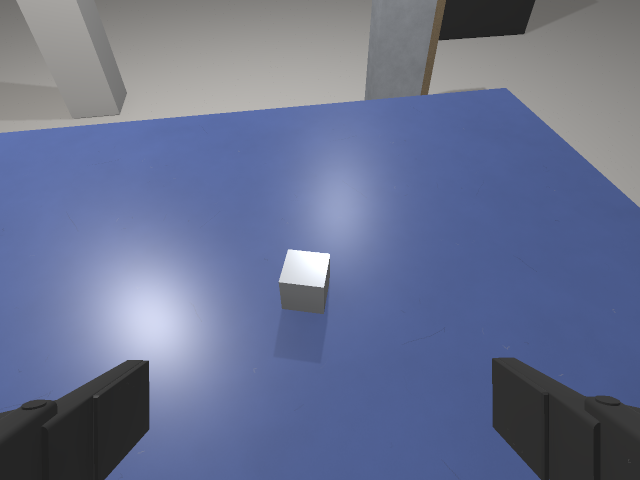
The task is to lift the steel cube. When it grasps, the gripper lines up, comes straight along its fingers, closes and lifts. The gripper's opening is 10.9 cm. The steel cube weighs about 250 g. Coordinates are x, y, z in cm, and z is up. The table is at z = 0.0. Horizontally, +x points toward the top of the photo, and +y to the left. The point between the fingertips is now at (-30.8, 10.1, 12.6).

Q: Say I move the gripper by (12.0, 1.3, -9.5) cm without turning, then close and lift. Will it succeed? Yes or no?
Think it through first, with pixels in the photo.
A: Open fingertips: (222, 284) and (380, 283)
Their height above the table: 3.1 cm
Way in: clear.
The fingers overlap it by 0.3 cm from their tips.
They meet a corner or a slope.
That's too steep for friction to hold.
Answer: No

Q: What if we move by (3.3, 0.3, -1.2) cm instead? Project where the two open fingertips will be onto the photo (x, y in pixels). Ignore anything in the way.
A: (175, 325) and (449, 323)

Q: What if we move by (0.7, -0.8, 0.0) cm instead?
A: (179, 373) and (508, 370)

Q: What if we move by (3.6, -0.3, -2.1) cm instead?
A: (197, 332) and (459, 330)

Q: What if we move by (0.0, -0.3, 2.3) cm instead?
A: (137, 358) and (528, 355)
